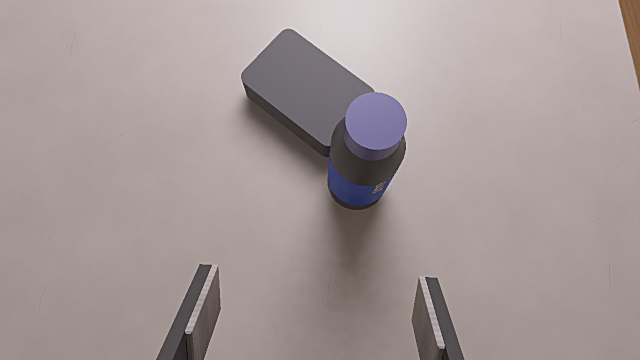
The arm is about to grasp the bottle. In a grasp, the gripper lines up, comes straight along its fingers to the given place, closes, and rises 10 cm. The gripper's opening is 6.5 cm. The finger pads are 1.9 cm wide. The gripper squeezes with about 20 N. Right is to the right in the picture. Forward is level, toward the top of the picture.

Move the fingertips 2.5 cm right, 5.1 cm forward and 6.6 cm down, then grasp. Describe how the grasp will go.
The fingers miss it, and close on air.

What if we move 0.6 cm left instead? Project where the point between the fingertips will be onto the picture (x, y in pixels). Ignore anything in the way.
(299, 292)

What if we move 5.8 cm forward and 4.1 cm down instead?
(317, 161)
